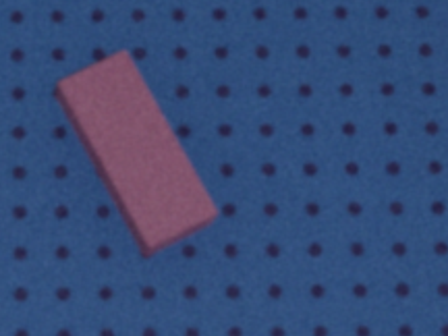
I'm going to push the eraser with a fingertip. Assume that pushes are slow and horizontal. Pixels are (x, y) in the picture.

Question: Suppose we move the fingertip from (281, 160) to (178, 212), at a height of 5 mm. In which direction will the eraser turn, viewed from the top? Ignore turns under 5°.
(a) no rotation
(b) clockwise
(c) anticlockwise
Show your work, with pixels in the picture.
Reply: In the picture, it goes mostly left.
The center of mass is at (134, 153).
The push's line passes below the center of mass.
Pushing left, below the center of mass, turns it clockwise.
Answer: b
